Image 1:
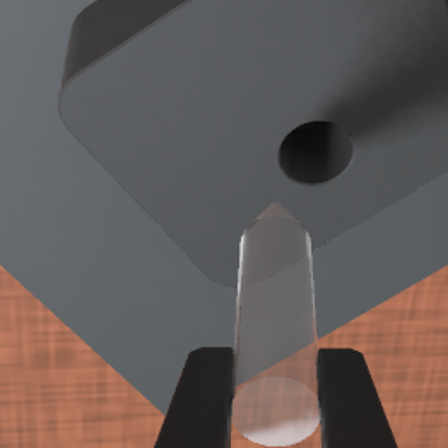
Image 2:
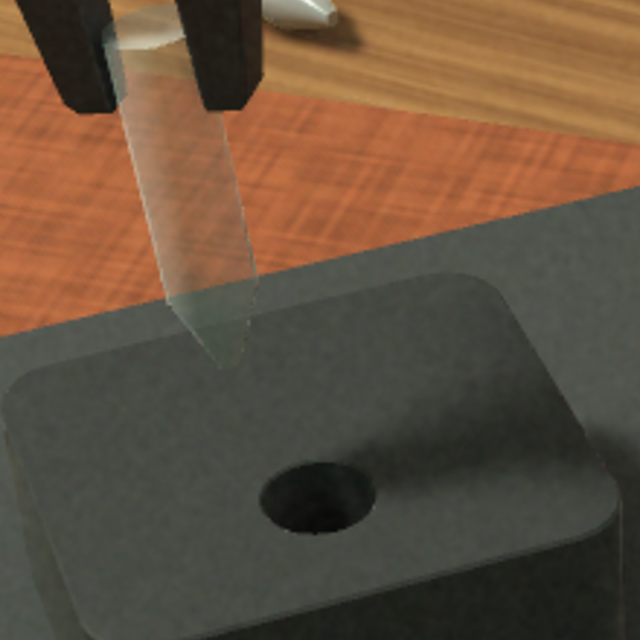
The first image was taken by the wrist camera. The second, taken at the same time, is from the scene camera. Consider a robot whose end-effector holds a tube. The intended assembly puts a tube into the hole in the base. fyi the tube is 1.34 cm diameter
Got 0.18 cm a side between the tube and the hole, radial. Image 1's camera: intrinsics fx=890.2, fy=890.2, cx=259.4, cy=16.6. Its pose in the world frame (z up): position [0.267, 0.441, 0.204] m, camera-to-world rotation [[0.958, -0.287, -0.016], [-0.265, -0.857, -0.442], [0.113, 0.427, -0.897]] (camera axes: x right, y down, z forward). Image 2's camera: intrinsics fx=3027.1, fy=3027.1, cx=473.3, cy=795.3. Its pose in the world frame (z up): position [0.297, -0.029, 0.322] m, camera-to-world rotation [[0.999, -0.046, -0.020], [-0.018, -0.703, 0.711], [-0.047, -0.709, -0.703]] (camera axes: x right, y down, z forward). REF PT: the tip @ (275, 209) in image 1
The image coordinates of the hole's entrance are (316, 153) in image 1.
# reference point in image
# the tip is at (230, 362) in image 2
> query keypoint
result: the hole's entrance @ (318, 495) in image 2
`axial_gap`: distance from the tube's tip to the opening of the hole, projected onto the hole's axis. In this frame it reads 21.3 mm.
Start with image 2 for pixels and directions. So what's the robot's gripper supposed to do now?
Swing the tube's rear end 5.4° right and 6.4° to the near side, pivoting on its tip. Shift the tube 10.6 mm right and 6.1 mm to the near side. Then guide it straight in.
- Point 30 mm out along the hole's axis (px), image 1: (342, 240)
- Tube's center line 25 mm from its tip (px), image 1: (275, 290)
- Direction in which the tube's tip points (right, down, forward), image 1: [0.02, -0.37, 0.93]
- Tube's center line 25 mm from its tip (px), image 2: (193, 209)
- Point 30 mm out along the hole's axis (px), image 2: (301, 330)
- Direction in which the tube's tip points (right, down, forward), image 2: [0.15, 0.77, 0.62]
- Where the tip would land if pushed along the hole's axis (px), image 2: (244, 478)
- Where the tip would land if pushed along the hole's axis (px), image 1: (263, 150)
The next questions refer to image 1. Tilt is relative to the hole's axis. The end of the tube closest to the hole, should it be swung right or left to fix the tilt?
It should be swung left.
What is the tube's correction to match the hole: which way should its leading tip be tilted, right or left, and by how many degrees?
Left, 6.3 degrees
